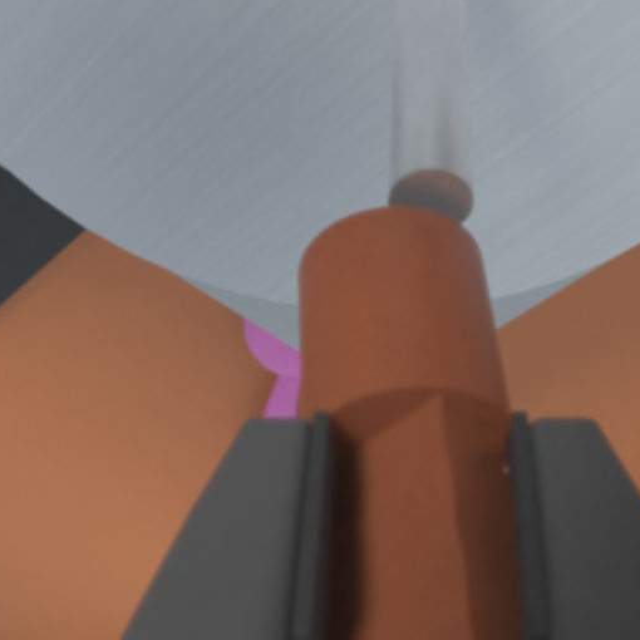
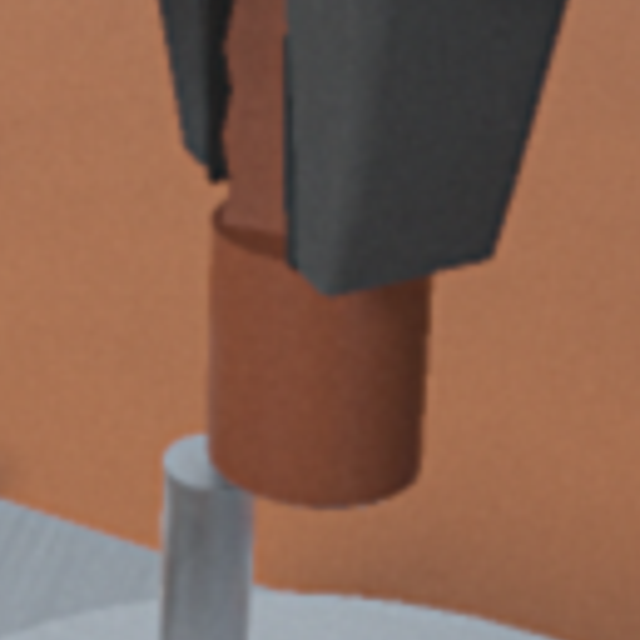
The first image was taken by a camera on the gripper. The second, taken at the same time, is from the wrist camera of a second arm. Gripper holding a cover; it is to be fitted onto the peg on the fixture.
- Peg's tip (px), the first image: (430, 202)
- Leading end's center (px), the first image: (390, 271)
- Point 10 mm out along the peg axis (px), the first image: (431, 304)
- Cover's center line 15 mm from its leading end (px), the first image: (408, 439)
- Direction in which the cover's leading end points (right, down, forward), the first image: [-0.10, -0.73, 0.68]
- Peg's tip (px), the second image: (211, 462)
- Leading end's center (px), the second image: (312, 456)
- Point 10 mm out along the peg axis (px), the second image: (217, 328)
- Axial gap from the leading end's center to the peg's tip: 1.2 mm
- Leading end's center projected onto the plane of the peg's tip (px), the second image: (311, 472)
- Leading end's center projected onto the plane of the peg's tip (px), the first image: (391, 259)
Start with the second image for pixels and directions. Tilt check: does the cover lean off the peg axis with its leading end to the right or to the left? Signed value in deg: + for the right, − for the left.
+1
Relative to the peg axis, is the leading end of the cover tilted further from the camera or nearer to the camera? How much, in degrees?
6 deg nearer
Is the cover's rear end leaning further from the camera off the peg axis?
Yes
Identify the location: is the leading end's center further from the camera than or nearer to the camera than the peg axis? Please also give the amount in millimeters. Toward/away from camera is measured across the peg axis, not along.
0.1 mm nearer
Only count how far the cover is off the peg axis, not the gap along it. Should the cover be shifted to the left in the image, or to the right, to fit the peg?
It should be shifted to the left.
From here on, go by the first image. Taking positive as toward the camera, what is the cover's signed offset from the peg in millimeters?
-5.8 mm
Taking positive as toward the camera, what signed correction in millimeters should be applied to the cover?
+5.8 mm
